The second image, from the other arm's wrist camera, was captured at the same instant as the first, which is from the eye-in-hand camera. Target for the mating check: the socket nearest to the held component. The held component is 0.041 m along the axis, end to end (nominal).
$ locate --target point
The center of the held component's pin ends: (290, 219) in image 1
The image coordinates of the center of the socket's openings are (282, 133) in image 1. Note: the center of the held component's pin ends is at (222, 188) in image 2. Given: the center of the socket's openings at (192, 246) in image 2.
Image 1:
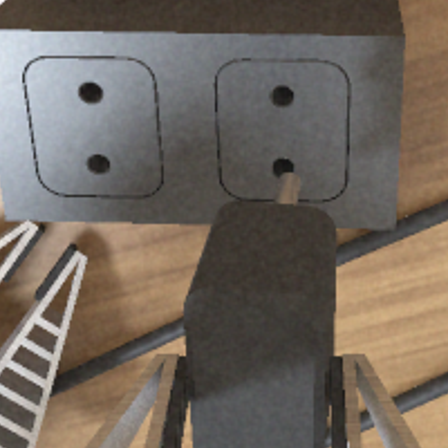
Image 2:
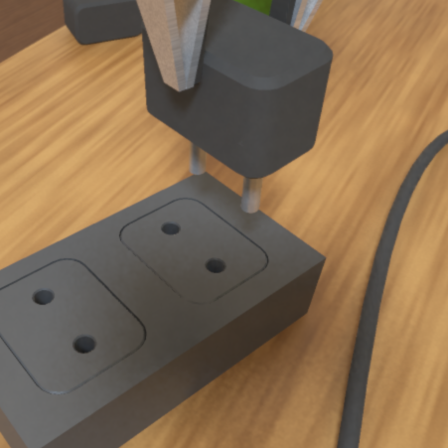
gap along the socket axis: 22.6 mm

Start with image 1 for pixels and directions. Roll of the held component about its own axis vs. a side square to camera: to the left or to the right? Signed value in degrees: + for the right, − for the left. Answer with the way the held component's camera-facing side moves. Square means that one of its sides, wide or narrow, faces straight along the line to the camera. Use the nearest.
-10
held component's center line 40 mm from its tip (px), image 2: (232, 35)
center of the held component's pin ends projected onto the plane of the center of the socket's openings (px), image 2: (213, 252)
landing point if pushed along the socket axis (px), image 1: (296, 154)

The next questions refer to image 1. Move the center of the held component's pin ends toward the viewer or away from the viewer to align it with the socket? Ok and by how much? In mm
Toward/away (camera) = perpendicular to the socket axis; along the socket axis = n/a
toward, 5.3 mm

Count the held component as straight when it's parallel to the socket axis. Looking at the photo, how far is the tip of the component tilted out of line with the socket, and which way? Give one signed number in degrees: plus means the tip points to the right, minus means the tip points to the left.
5°

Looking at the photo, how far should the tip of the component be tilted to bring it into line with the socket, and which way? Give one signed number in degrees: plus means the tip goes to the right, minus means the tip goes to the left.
-5°
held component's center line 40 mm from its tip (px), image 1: (255, 391)
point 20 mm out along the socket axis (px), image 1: (276, 188)
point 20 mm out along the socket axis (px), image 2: (198, 190)

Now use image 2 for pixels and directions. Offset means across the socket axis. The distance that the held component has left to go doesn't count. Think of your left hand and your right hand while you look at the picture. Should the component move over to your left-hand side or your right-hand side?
It should move over to the left-hand side.

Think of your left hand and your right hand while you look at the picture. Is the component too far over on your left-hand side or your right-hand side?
It's too far over on the right-hand side.

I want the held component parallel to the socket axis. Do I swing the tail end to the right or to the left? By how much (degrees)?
right, 3°

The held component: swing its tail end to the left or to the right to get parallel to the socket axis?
right
